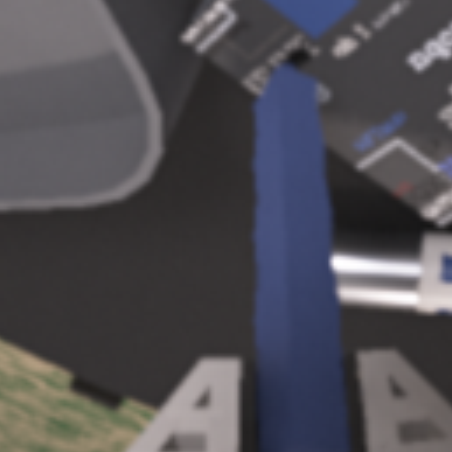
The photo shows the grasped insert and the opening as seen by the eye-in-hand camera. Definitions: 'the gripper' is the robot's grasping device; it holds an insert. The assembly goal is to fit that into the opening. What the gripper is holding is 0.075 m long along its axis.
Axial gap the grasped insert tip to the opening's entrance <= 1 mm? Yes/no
Yes

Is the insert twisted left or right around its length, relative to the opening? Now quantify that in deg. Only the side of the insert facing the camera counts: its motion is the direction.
Hard to tell from this view: probably between 38.0° left and 4.0° right. A closer look or another angle would help.
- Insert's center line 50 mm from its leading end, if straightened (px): (207,297)

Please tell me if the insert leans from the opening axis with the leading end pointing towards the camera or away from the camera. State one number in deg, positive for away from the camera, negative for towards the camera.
6.4

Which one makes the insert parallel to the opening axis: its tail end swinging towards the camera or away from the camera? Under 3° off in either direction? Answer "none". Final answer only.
Away
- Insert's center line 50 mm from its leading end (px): (295,292)
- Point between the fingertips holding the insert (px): (299,372)
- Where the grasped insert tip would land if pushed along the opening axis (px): (284,66)

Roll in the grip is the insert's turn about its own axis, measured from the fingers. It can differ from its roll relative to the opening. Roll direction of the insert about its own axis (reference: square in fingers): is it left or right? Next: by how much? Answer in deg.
Can't tell exactly from this view: somewhere between 2.0° right and 44.0° right. A closer look or another angle would help.

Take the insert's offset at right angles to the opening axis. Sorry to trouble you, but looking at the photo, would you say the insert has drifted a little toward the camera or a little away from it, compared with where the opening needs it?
away

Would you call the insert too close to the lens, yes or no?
No

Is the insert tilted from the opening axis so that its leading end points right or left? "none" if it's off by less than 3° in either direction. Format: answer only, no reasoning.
Left
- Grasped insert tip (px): (283,67)
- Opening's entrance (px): (297,59)

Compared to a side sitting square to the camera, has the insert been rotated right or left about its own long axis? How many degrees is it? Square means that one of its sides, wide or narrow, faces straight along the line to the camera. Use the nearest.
Unclear from this view: probably between 3.0° right and 45.0° right. I'd look again from closer, or from another side.
